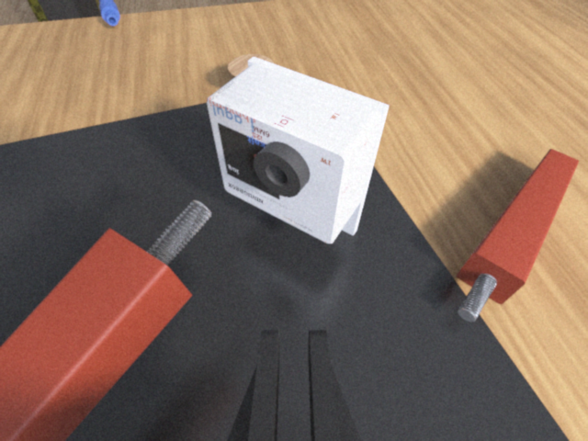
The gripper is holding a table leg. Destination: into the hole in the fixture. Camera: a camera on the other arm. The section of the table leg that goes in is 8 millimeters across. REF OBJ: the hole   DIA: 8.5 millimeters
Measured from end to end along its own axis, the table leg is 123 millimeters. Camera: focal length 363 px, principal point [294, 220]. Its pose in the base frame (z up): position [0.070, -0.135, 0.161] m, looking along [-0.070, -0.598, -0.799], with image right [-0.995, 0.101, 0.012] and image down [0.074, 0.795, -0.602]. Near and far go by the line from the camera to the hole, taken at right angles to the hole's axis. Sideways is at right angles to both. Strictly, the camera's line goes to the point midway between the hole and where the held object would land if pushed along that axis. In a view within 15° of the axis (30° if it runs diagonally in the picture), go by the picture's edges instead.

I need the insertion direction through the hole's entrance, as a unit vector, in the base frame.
[-0.62, -0.79, 0.00]
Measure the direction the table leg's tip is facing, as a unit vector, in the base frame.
[-0.62, -0.78, 0.11]
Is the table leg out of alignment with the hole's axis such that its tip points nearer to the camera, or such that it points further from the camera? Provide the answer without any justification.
Nearer
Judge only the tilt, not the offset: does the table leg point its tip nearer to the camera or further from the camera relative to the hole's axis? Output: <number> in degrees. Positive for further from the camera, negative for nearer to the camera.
-6
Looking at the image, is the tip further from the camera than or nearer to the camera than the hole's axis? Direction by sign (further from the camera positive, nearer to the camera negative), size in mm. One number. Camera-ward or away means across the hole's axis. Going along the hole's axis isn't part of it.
-0.4
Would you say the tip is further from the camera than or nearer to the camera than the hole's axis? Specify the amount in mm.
0.4 mm nearer
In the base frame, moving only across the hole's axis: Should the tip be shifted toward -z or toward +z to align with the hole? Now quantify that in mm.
5.9 mm -z
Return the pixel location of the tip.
[202, 208]
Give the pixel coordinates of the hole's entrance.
[276, 175]
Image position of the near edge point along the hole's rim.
[281, 171]
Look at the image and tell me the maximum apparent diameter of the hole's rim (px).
23
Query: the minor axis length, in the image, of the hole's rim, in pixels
13
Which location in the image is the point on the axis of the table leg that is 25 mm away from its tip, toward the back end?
[148, 268]
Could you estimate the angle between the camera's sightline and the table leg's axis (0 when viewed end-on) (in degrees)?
73
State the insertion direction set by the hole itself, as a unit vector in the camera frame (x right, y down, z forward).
[0.53, -0.67, 0.51]
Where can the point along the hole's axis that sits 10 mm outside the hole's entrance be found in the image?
[260, 192]
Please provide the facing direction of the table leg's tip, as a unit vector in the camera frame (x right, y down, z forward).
[0.54, -0.73, 0.42]
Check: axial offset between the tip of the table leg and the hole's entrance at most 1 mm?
No
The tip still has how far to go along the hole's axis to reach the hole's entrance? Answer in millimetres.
29.9 mm
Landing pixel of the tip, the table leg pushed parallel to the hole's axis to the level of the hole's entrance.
[256, 154]
